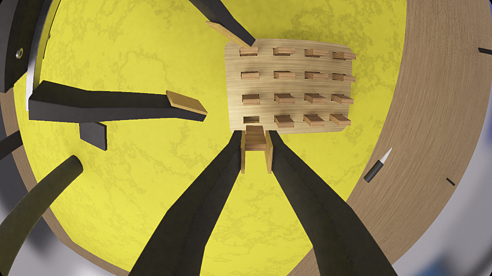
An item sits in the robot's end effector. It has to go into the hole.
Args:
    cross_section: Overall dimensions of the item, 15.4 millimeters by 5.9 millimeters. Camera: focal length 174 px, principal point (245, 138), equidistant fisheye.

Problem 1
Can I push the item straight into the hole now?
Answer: No. Twist the item 3° counterclockwise, as seen from its rear end. Move the item 1.5 mm left and 1.0 mm towards the camera. Then guide it straight in.
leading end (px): (254, 128)
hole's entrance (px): (251, 119)
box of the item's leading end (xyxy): [246, 125, 262, 131]
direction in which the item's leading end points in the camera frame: [0.02, -0.39, 0.92]
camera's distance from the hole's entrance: 18.7 cm
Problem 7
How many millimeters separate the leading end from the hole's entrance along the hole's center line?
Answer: Unclear from this far: roughly 21 to 41 mm. A closer look would help.
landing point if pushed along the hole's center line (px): (253, 120)
